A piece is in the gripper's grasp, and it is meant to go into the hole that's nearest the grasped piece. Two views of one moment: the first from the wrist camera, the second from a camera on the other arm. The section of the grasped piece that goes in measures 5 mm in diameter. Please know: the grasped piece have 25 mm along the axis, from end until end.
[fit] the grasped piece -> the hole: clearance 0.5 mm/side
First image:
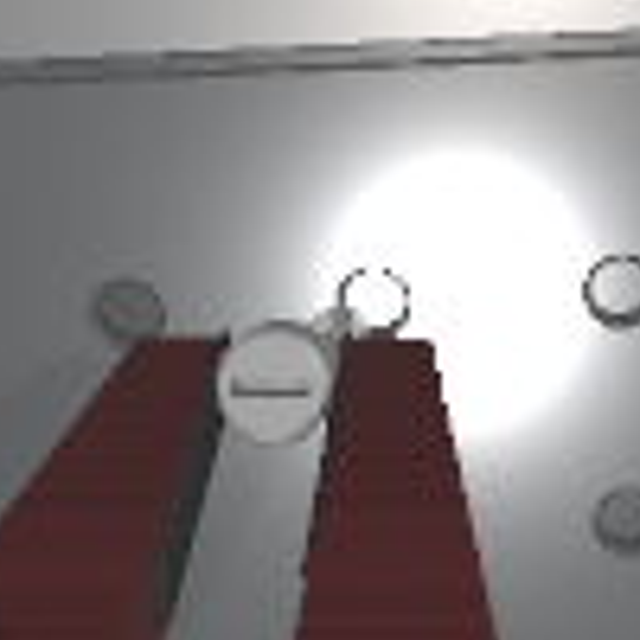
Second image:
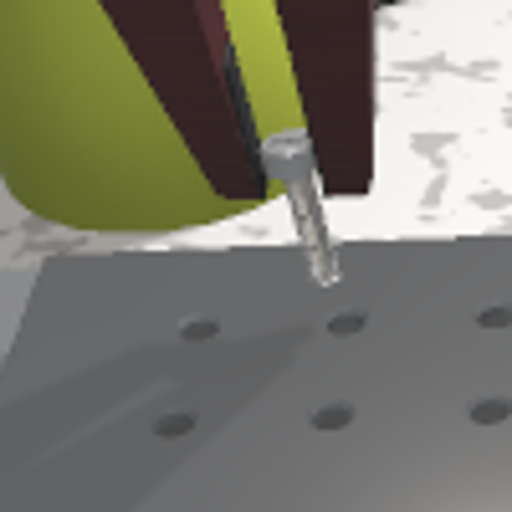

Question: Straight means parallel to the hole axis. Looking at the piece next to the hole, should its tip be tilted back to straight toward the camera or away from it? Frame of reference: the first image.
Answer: Its tip should be tilted back toward the camera.

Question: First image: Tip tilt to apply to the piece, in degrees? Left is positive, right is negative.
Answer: +9°

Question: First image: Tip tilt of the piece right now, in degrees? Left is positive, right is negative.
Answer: -9°

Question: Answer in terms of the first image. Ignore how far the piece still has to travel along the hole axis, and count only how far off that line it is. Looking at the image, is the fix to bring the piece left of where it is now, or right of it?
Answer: The fix is to bring it right.

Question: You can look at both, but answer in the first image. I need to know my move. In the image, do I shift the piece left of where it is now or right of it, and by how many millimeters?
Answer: Right of it, 2.1 mm

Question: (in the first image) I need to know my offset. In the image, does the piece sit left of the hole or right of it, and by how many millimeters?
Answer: Left of it, 2.1 mm
